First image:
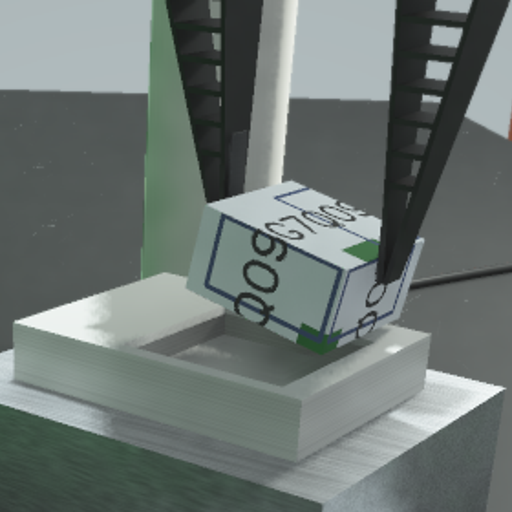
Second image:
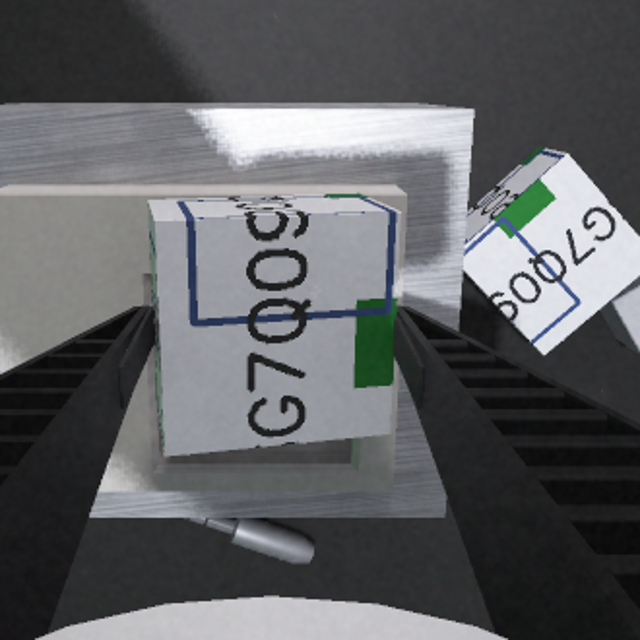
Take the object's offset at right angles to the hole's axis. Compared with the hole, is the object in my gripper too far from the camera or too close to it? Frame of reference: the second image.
It's too close to the camera.
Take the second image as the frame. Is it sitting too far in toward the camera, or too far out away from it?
Too far in toward the camera
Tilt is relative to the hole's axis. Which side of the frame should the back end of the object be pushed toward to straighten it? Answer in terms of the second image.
Left
